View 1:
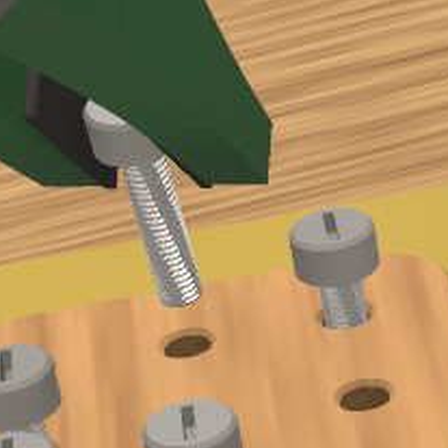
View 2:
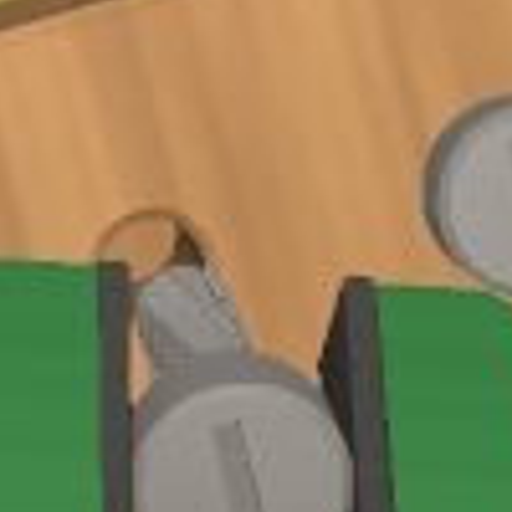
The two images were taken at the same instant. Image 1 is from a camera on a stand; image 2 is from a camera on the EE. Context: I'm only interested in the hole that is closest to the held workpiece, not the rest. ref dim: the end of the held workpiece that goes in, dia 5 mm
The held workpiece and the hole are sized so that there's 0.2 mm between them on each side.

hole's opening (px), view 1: (186, 342)
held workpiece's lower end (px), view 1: (181, 294)
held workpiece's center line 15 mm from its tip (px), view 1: (149, 182)
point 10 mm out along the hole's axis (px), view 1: (170, 264)
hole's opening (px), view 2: (154, 273)
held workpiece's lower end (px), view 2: (184, 311)
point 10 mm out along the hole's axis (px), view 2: (176, 305)
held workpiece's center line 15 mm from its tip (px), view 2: (216, 413)
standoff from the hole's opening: 7 mm
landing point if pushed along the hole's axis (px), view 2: (169, 290)
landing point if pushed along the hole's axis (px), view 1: (191, 346)

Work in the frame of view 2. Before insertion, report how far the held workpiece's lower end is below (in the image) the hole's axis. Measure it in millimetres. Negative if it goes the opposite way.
+1

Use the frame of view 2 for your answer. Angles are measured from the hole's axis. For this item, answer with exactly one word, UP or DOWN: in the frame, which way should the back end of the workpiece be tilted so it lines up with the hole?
UP

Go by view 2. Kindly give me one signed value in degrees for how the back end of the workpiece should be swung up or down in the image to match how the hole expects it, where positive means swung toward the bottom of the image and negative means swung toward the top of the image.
-8.1°

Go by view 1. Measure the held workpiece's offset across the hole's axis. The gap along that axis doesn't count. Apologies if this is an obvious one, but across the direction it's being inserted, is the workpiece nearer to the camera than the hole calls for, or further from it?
nearer

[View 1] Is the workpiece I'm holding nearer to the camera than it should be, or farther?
It's nearer than it should be.

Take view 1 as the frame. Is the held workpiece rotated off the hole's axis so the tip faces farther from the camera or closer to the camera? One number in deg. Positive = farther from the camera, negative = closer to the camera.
+7.4

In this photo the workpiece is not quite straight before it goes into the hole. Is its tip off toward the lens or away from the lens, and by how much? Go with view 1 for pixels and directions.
Away from the lens, 7.4°
